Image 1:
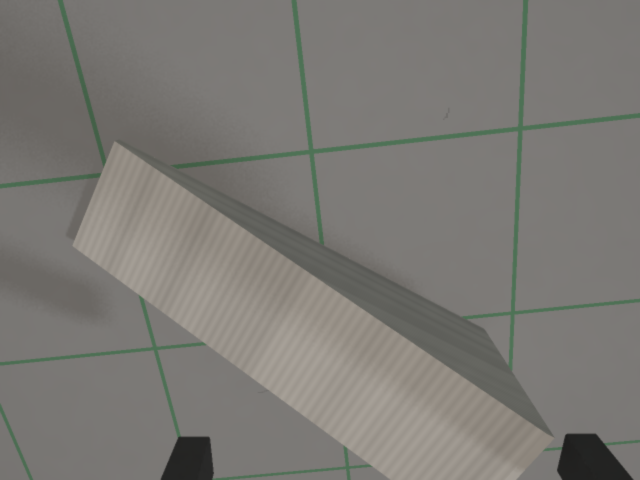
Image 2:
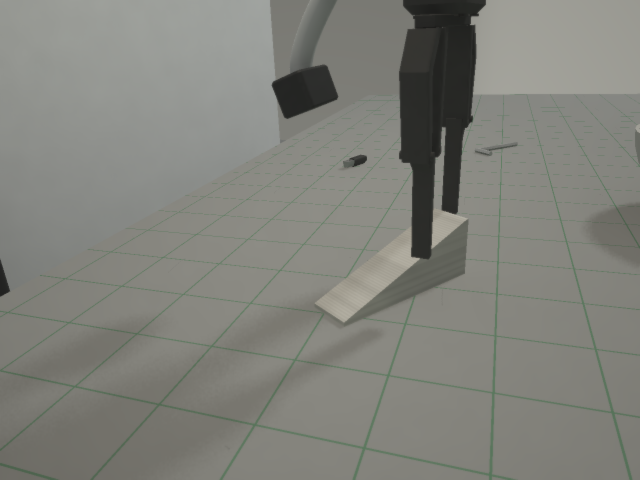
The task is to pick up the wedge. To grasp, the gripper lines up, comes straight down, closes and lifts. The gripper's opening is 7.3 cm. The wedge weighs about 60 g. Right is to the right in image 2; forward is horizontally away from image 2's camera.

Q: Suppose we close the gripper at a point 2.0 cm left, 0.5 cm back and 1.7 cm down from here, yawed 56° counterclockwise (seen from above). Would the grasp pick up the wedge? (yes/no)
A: yes
